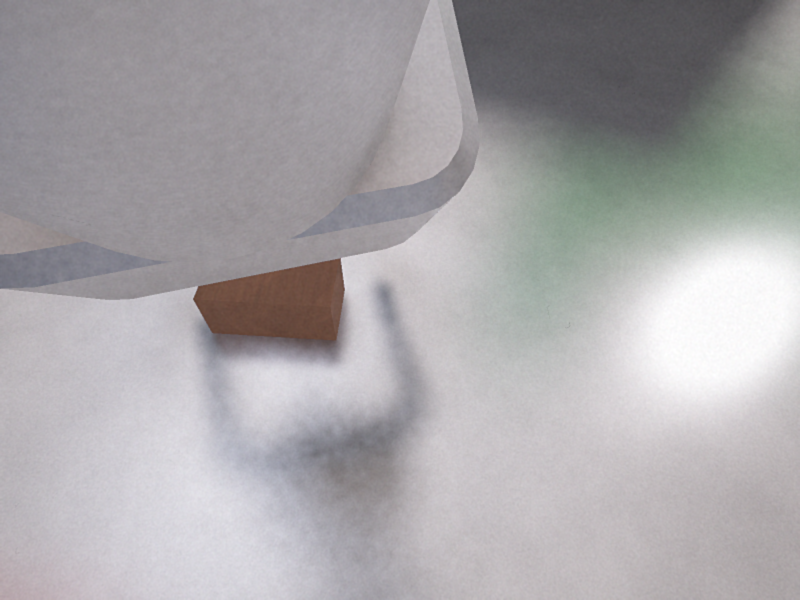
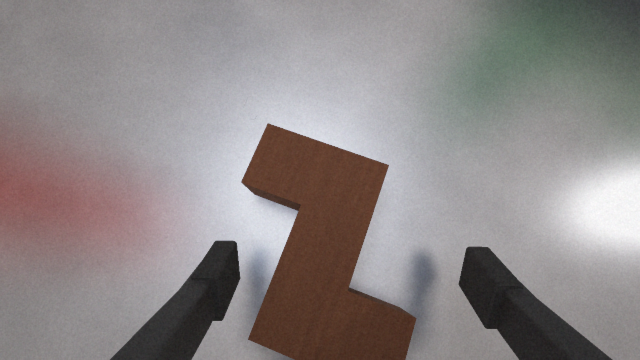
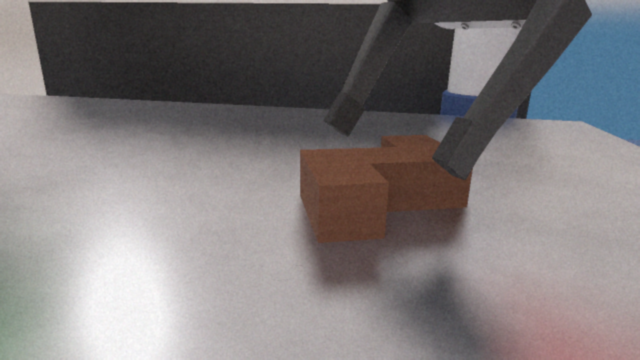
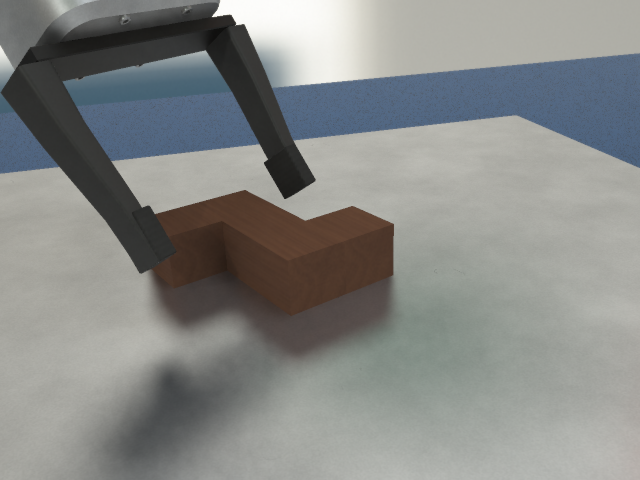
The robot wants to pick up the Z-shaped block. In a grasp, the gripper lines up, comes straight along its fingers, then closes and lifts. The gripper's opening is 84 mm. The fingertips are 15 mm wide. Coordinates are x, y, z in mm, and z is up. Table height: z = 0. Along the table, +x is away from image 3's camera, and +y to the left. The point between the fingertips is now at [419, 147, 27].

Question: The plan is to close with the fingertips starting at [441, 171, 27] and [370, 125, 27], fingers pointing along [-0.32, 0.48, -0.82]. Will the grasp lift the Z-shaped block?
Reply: No.
